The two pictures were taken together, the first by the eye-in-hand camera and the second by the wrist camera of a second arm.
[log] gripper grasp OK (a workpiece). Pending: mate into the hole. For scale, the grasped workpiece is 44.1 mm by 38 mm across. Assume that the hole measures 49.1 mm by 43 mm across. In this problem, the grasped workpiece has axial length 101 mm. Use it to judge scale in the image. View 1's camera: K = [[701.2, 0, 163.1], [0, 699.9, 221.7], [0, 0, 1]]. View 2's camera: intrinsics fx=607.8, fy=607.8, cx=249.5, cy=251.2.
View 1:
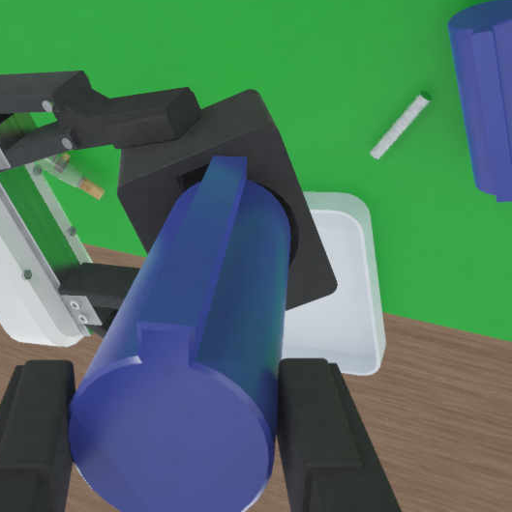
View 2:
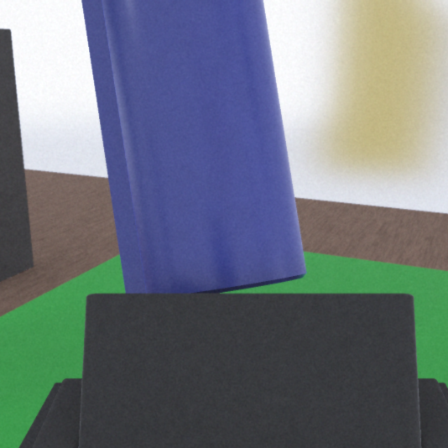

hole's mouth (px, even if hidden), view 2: (250, 306)
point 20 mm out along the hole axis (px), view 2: (250, 223)
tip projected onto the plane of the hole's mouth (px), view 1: (226, 227)
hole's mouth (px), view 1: (231, 241)
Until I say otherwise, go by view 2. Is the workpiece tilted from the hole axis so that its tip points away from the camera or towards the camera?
away
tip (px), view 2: (227, 288)
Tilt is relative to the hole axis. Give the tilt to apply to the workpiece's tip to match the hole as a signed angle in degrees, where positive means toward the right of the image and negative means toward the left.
-9°
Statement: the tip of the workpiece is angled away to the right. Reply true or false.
true
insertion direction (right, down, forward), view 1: [-0.02, -0.44, 0.90]
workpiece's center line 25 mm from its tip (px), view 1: (218, 268)
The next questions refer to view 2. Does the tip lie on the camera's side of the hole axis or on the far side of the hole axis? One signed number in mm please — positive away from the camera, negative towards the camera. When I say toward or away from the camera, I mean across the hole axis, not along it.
0.7
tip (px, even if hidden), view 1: (228, 233)
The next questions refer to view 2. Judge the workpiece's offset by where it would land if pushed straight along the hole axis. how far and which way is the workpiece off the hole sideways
5.3 mm left
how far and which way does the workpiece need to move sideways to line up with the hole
5.3 mm right
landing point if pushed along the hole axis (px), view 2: (227, 306)
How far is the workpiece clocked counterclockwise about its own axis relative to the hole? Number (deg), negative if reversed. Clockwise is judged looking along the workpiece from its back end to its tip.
-23
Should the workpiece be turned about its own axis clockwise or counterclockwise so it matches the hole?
counterclockwise
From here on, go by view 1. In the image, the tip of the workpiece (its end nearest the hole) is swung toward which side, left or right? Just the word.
right
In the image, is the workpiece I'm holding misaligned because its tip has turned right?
Yes
